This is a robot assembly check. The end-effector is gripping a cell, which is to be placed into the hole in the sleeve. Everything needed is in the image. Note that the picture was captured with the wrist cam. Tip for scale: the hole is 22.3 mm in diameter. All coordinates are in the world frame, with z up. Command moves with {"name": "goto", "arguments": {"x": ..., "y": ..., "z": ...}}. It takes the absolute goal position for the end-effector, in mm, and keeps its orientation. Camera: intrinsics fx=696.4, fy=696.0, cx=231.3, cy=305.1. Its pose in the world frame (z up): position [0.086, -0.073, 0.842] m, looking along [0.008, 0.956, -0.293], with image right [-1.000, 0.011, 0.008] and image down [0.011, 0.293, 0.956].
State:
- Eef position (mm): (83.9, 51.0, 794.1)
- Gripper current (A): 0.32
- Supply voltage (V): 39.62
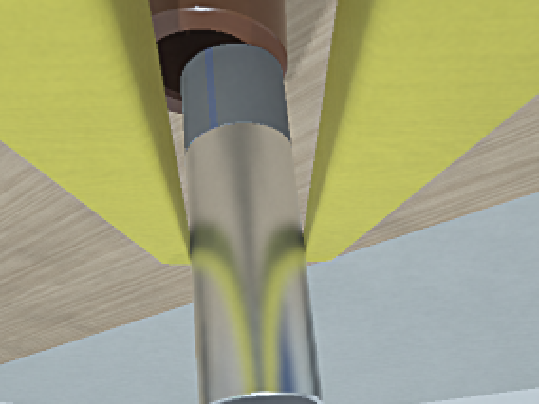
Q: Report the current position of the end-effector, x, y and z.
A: (83.9, 51.0, 794.1)
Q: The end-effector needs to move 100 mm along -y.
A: {"name": "goto", "arguments": {"x": 83.9, "y": -49.0, "z": 794.1}}
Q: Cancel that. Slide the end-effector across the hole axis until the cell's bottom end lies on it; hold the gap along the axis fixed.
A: {"name": "goto", "arguments": {"x": 90.0, "y": 49.3, "z": 794.1}}
